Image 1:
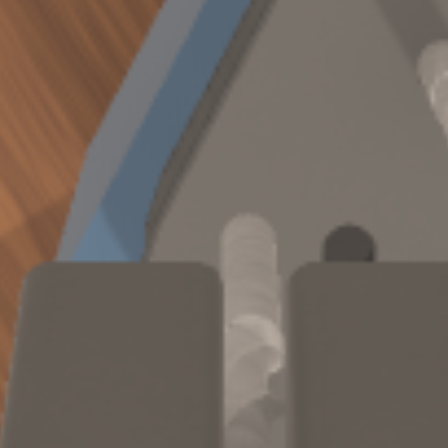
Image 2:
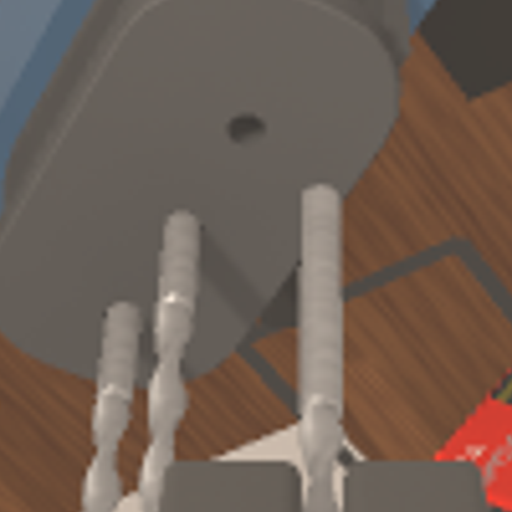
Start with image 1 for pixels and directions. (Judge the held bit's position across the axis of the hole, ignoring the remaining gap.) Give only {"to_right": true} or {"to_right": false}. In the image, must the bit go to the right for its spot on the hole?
{"to_right": true}
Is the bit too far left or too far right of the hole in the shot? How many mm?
Left, 8 mm
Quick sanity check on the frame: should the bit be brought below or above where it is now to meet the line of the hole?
Below
